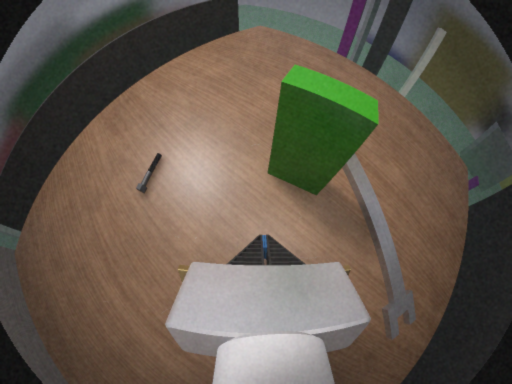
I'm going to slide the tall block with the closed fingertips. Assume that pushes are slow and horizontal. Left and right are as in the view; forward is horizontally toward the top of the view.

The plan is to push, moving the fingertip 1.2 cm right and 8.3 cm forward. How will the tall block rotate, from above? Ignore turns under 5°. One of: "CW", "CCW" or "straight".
CW

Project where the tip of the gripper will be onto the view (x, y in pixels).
[273, 165]

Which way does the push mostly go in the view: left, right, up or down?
up
